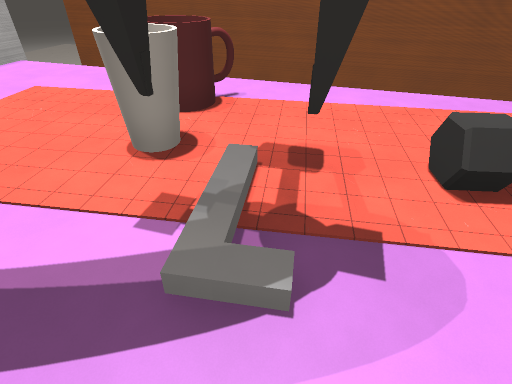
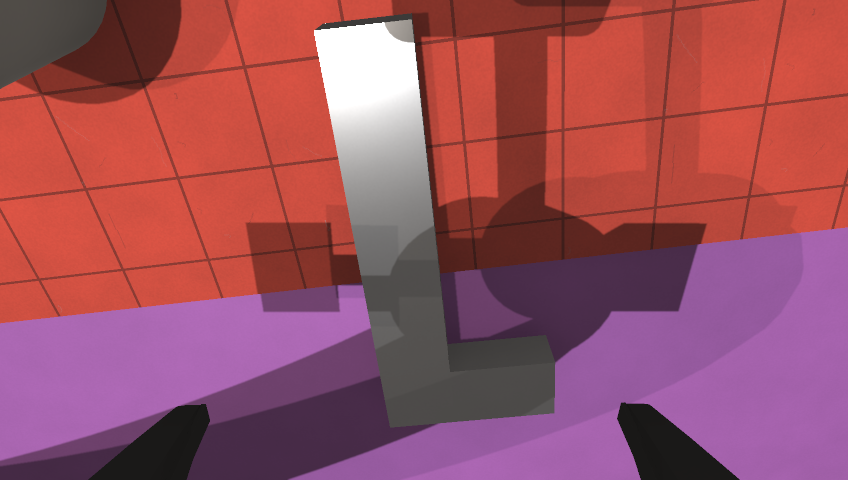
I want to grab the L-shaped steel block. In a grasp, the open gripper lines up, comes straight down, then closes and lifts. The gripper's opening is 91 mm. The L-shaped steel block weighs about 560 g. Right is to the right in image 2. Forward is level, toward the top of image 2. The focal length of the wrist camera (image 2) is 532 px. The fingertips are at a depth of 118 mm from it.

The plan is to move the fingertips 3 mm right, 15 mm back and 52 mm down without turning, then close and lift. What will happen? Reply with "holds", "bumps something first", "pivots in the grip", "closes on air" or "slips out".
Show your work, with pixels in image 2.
Open fingertips: [283, 322] and [566, 322]
Their height above the table: 24 mm
Way in: clear.
Between the pads: nothing. They close 9 mm short of it.
Answer: closes on air

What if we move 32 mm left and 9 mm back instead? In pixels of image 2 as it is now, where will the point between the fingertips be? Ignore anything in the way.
[273, 440]
